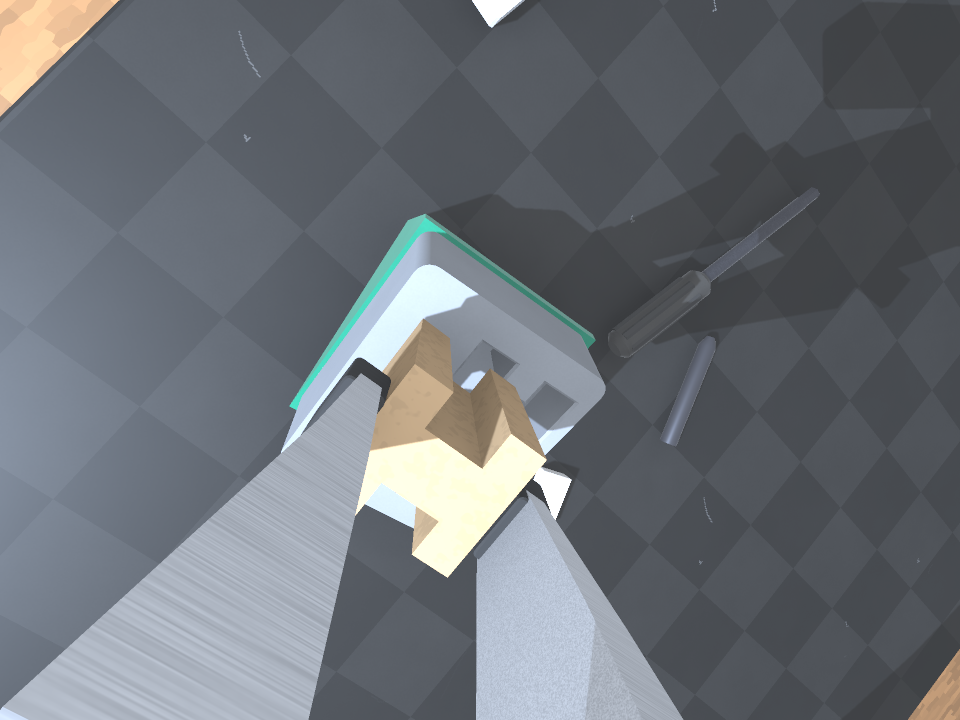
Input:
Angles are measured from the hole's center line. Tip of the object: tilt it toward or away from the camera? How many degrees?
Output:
Toward, 15°

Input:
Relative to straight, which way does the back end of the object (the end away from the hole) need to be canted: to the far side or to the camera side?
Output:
Far side

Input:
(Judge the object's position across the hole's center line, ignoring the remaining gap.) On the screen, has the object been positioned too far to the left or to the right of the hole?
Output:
It has been positioned too far to the left.

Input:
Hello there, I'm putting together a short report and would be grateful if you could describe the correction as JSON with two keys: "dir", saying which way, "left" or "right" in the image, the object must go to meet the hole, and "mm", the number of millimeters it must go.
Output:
{"dir": "right", "mm": 20.0}

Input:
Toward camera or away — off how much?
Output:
14.9 mm toward the camera.

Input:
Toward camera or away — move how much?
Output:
14.9 mm away from the camera.
